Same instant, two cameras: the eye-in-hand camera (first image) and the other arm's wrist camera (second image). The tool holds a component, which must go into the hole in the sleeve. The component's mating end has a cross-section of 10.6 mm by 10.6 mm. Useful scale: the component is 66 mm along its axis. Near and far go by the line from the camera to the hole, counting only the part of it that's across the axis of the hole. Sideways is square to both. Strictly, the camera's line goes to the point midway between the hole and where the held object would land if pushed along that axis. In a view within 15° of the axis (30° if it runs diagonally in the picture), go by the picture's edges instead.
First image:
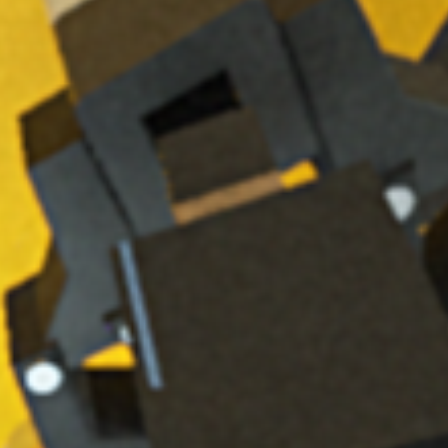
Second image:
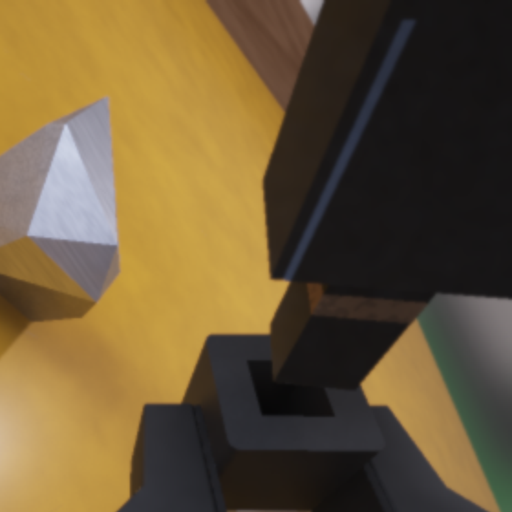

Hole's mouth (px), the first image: [198, 130]
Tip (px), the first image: [210, 160]
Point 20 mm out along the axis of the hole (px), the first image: [239, 226]
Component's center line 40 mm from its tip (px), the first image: [293, 410]
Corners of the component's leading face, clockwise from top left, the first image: [157, 139], [249, 105], [262, 181], [175, 211]
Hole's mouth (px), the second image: [289, 387]
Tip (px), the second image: [308, 358]
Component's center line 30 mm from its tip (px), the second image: [450, 134]
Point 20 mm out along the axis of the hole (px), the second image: [360, 282]
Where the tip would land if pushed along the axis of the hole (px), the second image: [289, 387]
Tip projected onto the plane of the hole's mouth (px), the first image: [198, 130]
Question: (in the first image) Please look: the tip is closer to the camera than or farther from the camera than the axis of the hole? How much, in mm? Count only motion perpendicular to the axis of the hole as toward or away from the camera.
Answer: 0.0 mm
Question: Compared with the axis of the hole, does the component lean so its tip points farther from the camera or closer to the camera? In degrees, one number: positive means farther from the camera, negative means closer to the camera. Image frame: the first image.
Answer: -1
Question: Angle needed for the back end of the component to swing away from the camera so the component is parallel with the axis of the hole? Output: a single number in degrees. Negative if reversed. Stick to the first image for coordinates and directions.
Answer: -1
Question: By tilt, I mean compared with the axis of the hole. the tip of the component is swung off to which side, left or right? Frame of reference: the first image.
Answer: right
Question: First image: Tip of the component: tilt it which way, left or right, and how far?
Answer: 3° to the left
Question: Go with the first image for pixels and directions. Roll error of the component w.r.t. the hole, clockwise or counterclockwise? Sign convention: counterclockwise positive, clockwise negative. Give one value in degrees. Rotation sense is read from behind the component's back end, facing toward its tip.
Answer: -10
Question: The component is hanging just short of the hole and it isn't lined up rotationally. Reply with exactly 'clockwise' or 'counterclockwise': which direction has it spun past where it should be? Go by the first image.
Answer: clockwise
